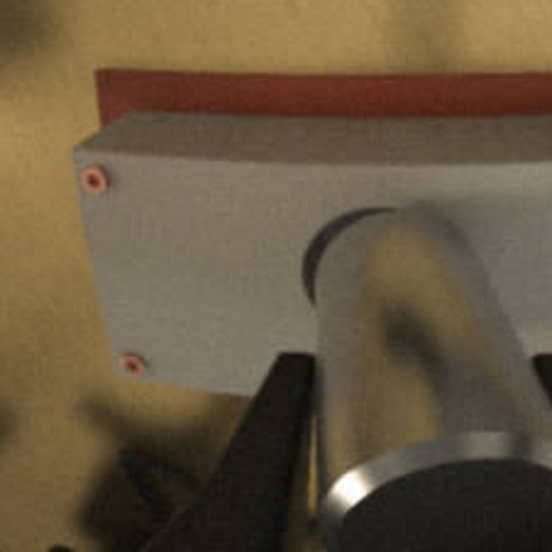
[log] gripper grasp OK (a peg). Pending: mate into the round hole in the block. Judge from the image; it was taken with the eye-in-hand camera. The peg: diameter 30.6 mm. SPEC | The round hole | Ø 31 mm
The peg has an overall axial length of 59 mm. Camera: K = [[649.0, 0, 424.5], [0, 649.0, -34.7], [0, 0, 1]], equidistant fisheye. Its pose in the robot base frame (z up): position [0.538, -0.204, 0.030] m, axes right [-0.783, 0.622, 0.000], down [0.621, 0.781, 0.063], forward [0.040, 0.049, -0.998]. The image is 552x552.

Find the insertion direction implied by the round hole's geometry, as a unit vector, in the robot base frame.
[0.00, 0.00, -1.00]

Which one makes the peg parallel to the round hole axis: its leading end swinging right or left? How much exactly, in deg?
Right, 8°

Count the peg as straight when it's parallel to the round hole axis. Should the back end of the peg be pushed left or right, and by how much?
Left, 8°

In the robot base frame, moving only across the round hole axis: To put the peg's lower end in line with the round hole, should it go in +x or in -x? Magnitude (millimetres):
+x, 3 mm

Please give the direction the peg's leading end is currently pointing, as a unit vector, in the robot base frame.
[0.11, -0.10, -0.99]

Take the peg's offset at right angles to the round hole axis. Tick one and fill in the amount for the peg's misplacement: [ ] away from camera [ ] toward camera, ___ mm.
Toward camera, 2 mm
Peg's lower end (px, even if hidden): [398, 278]
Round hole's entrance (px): [383, 279]
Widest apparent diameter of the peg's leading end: 144 px
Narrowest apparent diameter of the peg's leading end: 118 px
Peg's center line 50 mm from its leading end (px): [446, 479]
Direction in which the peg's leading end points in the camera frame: [-0.14, -0.07, 0.99]
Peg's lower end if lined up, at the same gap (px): [382, 285]
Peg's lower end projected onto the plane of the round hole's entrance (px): [399, 272]
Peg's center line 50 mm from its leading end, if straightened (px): [384, 480]
